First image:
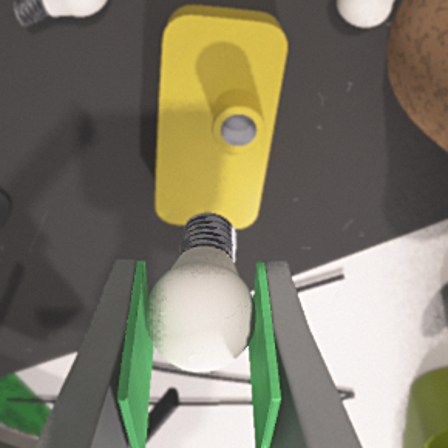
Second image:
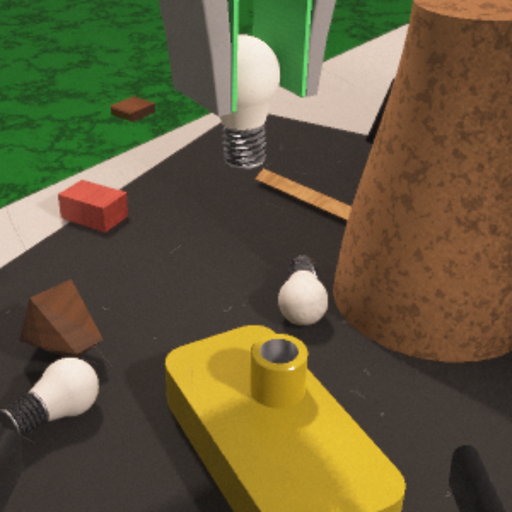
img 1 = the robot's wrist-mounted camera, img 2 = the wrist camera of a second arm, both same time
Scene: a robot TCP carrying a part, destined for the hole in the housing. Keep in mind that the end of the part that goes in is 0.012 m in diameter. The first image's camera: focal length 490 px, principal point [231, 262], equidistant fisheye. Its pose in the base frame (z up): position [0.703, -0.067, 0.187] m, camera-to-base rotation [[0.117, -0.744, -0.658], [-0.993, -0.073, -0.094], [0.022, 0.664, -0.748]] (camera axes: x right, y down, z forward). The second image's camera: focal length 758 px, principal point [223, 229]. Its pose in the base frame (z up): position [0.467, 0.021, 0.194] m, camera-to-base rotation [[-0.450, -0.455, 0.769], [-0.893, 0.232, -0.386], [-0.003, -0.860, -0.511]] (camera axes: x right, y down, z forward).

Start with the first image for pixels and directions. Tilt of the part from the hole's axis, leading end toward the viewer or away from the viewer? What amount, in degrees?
away, 0.5°
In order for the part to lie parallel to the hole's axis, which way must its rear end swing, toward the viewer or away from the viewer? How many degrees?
away, 0.5°
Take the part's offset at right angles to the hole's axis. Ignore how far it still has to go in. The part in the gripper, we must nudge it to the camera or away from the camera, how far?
Away from the camera, 8 mm.
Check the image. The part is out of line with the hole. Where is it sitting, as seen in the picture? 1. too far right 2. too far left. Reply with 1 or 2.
2
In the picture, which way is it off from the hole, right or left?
left
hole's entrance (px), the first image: [238, 130]
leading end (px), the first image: [209, 232]
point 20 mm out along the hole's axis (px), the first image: [240, 158]
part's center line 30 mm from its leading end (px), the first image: [198, 337]
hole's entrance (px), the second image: [279, 350]
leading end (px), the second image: [244, 160]
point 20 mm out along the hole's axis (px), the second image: [281, 300]
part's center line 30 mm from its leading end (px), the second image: [241, 56]
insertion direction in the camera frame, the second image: [0.00, 0.86, 0.51]
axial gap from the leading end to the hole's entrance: 67 mm
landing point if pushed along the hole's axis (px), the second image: [242, 347]
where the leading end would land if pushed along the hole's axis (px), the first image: [212, 109]
